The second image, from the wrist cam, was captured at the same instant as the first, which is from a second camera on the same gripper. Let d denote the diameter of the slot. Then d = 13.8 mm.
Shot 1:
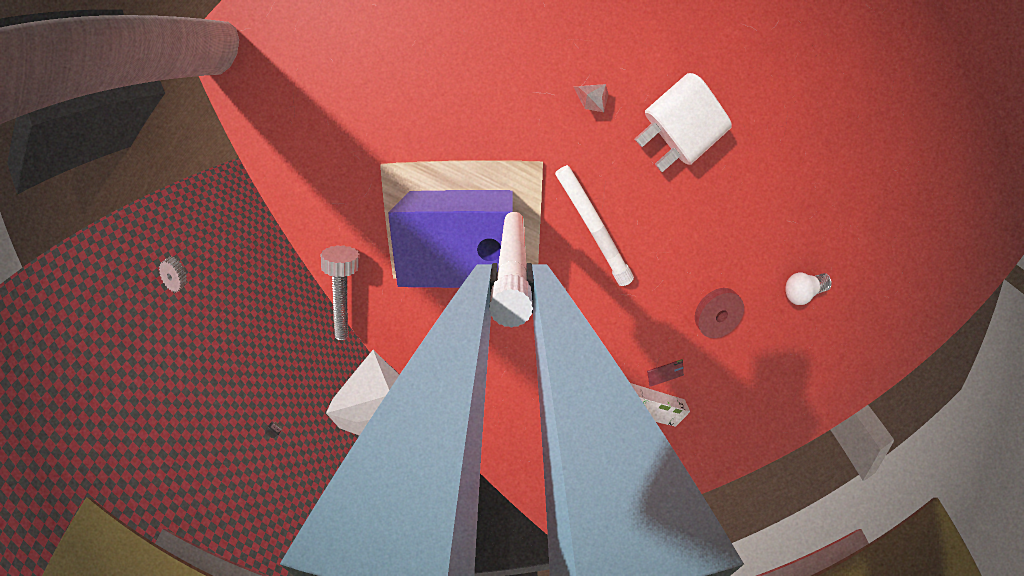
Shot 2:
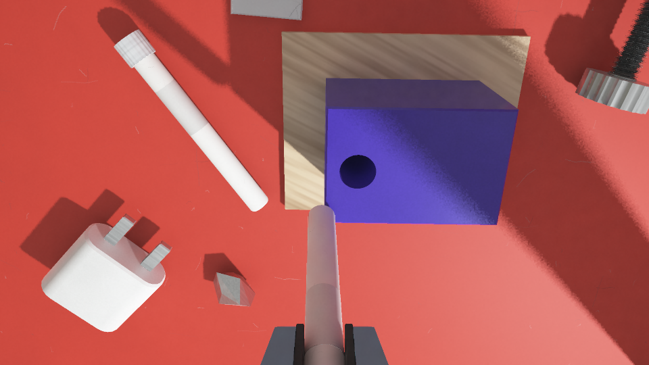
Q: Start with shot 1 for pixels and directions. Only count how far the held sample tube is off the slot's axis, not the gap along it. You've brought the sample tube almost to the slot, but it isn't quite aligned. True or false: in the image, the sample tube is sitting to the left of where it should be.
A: False
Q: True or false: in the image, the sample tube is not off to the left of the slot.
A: True
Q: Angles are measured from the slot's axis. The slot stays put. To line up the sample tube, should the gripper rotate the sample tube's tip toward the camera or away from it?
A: Rotate the tip 3° toward the camera.
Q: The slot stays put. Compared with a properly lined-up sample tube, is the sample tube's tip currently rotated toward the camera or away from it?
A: The tip is rotated 3° away from the camera.
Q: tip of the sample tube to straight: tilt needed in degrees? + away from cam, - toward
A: -3°
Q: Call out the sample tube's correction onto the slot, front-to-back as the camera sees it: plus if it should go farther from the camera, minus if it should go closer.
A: +18.6 mm
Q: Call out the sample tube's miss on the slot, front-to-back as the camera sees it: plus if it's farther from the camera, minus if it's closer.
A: -18.6 mm
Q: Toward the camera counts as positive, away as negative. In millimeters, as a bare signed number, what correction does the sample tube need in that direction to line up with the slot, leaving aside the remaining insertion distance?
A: -18.6
